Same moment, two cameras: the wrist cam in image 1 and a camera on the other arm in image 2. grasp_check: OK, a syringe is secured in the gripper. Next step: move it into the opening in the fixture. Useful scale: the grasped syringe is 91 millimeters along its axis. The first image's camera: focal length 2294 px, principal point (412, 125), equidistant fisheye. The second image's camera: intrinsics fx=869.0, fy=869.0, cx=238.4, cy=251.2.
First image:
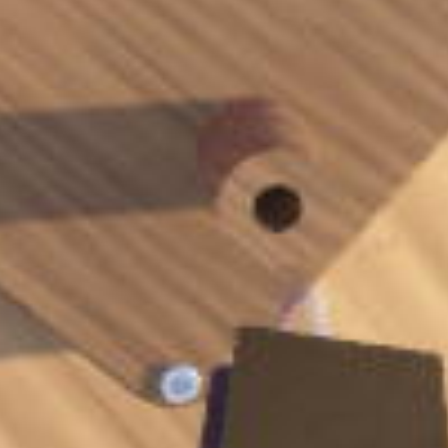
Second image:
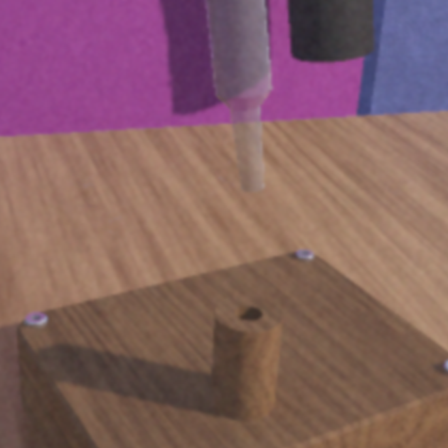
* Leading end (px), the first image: (302, 299)
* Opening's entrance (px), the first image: (277, 208)
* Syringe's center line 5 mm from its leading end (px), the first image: (301, 316)
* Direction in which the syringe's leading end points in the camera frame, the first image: [-0.02, -0.28, 0.96]
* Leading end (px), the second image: (252, 188)
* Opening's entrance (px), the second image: (248, 313)
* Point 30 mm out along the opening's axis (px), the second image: (259, 182)
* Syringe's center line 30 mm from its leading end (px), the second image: (238, 32)
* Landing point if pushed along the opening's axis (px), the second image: (243, 313)
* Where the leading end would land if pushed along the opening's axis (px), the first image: (268, 212)

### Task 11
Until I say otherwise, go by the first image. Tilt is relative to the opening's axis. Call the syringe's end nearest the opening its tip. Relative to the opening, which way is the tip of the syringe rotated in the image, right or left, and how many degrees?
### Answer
Right, 9 degrees

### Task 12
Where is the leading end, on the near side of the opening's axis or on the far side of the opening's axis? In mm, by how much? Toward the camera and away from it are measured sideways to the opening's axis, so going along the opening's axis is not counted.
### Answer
0.0 mm

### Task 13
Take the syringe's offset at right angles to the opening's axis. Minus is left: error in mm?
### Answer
-1.2 mm

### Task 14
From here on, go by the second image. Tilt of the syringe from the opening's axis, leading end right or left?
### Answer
Right

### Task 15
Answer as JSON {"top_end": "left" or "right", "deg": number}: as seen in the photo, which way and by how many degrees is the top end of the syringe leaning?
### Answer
{"top_end": "left", "deg": 9}
